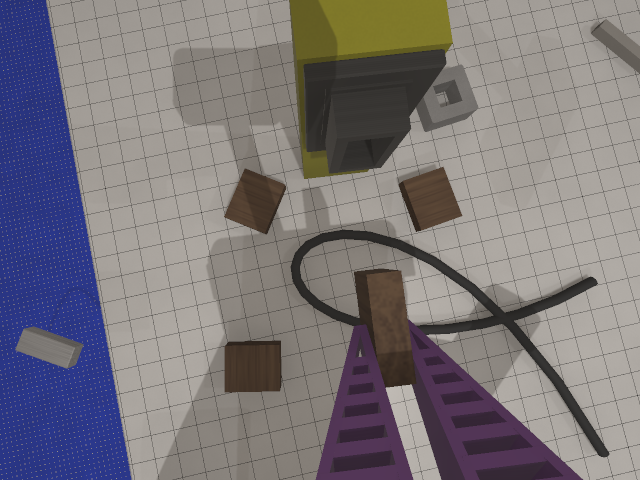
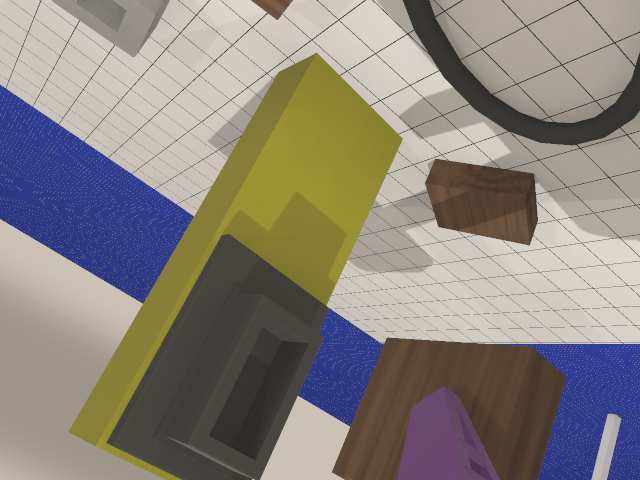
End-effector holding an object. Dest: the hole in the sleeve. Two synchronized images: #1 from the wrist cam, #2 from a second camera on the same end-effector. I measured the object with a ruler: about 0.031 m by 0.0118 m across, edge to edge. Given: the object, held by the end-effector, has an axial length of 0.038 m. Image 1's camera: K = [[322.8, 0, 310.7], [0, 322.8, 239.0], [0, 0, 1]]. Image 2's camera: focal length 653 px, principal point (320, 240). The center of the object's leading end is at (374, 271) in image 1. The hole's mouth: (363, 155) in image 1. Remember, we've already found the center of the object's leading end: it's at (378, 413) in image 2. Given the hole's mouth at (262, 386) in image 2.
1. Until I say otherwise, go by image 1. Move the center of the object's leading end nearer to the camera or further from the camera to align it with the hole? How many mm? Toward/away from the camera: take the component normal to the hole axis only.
1.0 mm further
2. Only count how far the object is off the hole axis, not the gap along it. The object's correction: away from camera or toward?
Away from the camera.
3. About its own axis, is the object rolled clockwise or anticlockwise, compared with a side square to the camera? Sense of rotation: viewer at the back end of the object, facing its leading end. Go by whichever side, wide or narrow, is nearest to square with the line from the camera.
Clockwise
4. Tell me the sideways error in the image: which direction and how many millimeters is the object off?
Left, 1.4 mm
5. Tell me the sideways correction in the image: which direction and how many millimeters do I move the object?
Right, 1.4 mm
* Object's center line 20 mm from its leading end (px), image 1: (381, 323)
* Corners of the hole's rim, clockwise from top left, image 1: (348, 141), (395, 136), (374, 166), (338, 170)
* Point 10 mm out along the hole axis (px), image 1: (366, 180)
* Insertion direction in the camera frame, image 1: [-0.12, -0.99, 0.06]
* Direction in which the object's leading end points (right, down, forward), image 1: [-0.12, -0.99, 0.06]
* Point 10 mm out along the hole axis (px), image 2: (282, 390)
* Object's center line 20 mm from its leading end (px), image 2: (448, 428)
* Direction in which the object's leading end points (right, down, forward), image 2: [-0.60, 0.08, 0.79]
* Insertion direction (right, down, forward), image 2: [-0.61, 0.08, 0.79]
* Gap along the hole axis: 45.6 mm
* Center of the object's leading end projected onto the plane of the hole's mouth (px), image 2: (265, 391)
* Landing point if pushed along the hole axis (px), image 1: (359, 155)
